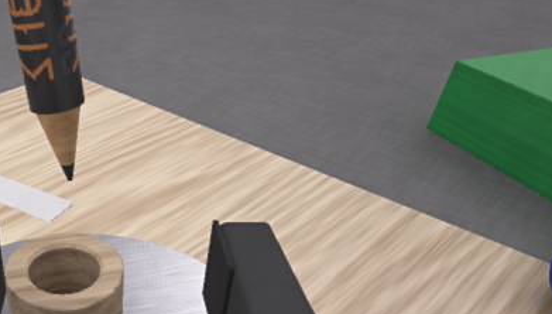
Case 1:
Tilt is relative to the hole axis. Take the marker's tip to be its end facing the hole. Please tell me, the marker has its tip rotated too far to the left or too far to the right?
Too far to the right.
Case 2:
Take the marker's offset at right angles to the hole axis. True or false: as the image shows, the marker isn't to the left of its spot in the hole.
True
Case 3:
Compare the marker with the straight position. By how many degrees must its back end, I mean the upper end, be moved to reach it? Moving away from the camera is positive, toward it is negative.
-6°
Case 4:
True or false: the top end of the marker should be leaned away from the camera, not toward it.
False
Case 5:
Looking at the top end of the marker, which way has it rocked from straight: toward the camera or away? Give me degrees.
Away from the camera, 6°
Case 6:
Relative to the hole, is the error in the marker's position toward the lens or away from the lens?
Away from the lens
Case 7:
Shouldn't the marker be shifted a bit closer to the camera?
Yes
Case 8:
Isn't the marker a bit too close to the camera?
No
